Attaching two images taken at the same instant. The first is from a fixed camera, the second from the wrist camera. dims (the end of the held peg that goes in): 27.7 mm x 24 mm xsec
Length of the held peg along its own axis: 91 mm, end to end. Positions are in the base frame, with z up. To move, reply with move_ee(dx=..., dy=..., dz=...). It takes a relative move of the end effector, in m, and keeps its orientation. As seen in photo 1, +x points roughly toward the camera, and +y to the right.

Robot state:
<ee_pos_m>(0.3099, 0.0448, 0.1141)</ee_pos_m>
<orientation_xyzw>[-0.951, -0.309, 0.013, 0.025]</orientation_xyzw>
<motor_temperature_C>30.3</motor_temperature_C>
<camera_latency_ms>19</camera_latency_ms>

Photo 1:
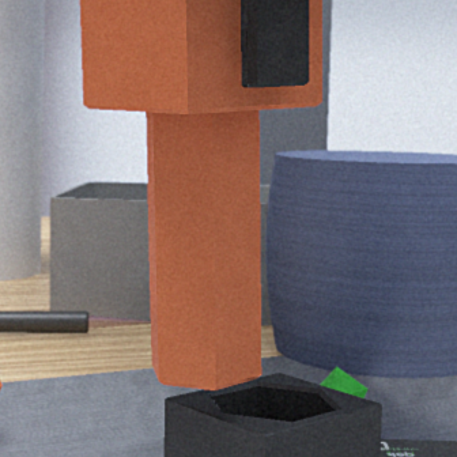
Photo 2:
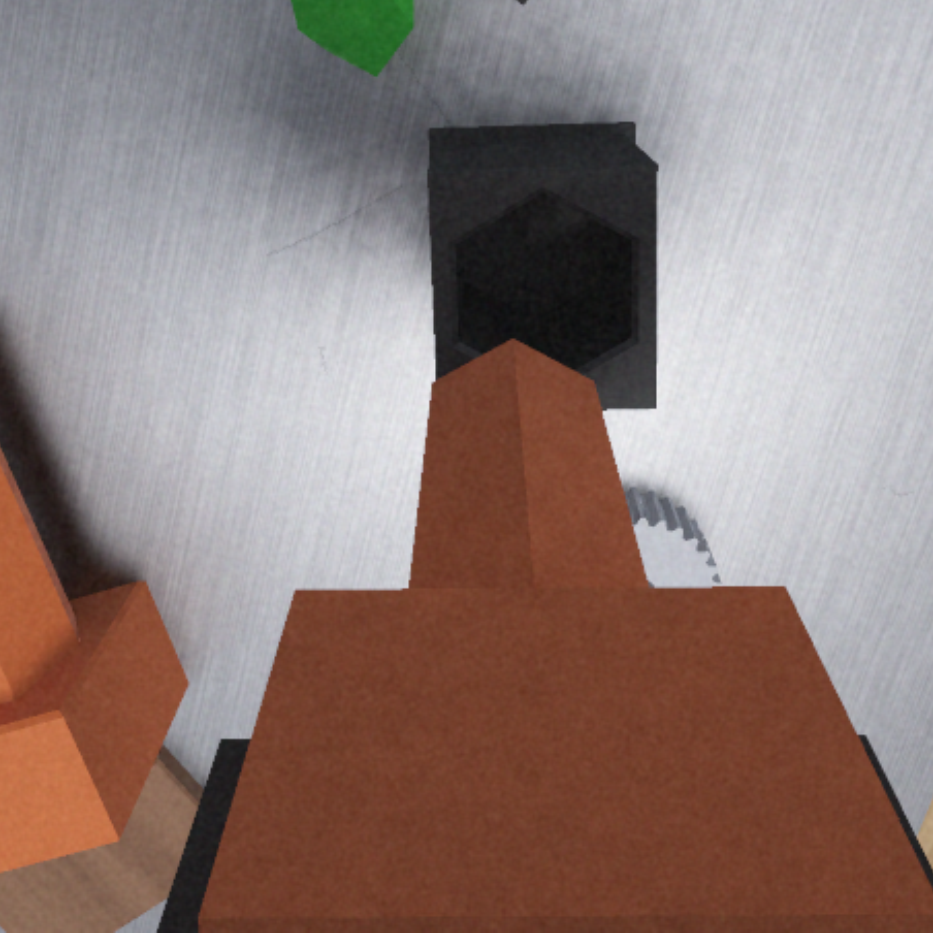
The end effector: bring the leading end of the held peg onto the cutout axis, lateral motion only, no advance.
move_ee(dx=-0.0060, dy=0.0171, dz=0.0000)

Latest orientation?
[-0.951, -0.309, 0.013, 0.025]

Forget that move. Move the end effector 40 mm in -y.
move_ee(dx=0.0000, dy=-0.0400, dz=0.0000)
